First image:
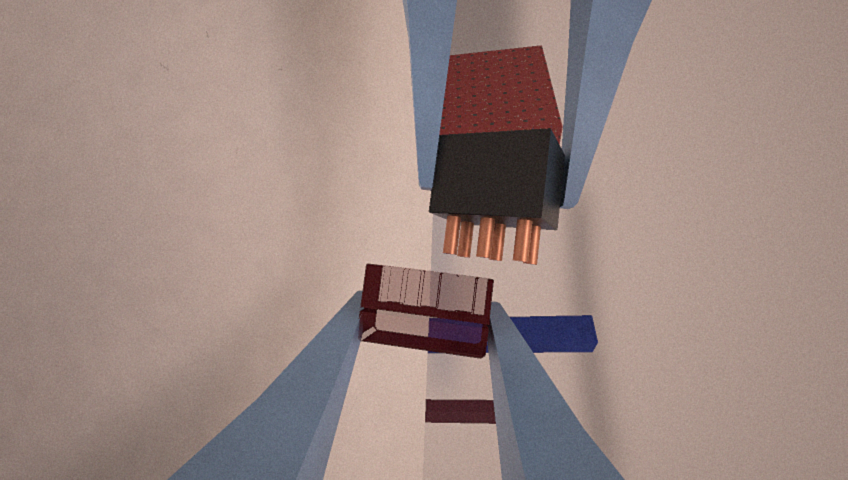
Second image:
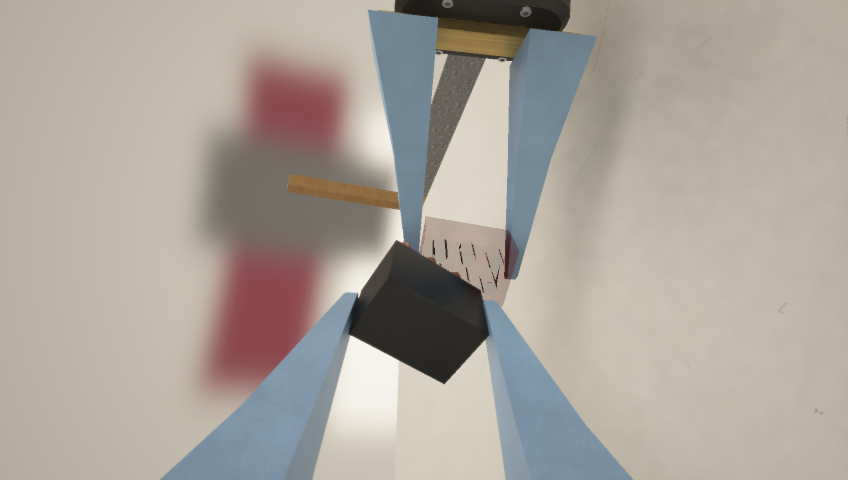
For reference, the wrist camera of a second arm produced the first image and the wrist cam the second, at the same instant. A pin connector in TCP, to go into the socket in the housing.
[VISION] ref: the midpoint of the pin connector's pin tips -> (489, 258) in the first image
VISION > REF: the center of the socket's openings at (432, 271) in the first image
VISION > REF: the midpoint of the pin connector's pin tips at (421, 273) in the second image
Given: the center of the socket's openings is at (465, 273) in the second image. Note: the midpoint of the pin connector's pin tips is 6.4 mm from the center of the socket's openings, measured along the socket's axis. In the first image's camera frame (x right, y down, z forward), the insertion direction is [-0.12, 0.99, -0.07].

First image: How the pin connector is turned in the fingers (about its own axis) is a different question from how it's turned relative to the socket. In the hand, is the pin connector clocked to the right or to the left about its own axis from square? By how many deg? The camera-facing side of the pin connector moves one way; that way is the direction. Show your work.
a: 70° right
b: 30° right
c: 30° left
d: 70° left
Across its leading end, its midline runs from (452, 255) to (530, 263)
Square in the fingers, that would run from (449, 253) to (529, 264)
So it's rolled about 30° to the left
Answer: c
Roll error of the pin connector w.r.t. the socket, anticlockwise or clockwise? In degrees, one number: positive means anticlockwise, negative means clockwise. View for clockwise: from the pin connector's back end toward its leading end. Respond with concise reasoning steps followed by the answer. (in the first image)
Across its leading end, its midline runs from (452, 255) to (530, 263)
Matched to the socket, that would run from (449, 253) to (530, 263)
So it's rolled about 24° clockwise
Answer: -24
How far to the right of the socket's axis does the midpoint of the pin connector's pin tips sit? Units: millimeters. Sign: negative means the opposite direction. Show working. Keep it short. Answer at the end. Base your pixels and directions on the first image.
Leading end at (489, 258), socket at (432, 271)
Gap along the axis ≈ 6.4 mm
Pushed straight in, it lands at (487, 278)
Its miss has a component of 55.6 px to the right
Scale that way ≈ 2.99 px/mm
Offset = 55.6 / 2.99 = 18.6 mm
Answer: +18.6
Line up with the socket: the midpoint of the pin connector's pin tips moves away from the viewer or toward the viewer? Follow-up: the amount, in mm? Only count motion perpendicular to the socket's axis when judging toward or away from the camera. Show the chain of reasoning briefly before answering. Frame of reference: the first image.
The first image: leading end at (489, 258), socket at (432, 271)
The second image: leading end at (421, 273), socket at (465, 273)
Let g be the gap along the axis, d the offset away from the first image's camera, and s the offset to the right in the first image
s ≈ 18.6 mm
In the first image it looks 6.4 mm out along the axis: 1.0 g + 0.01 d = 6.4
In the second image it looks -2.7 mm out along the axis: 0.49 g + 0.82 d - 0.3 s = -2.7
Solving: g = 6.4 mm, d = -0.3 mm
Answer: Away, 0.3 mm
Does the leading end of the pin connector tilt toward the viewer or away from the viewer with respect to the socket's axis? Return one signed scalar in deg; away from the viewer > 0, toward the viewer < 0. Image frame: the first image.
0
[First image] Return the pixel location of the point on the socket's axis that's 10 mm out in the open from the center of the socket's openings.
(435, 241)
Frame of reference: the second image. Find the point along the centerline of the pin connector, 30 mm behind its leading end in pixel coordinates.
(419, 317)
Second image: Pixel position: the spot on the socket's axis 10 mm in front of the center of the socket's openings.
(467, 285)
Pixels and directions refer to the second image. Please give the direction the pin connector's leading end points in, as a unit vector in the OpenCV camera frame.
[0.02, -0.41, 0.91]
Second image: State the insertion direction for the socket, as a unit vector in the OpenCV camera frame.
[0.02, -0.41, 0.91]
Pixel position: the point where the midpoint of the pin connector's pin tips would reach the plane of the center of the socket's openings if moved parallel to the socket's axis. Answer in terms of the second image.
(422, 265)
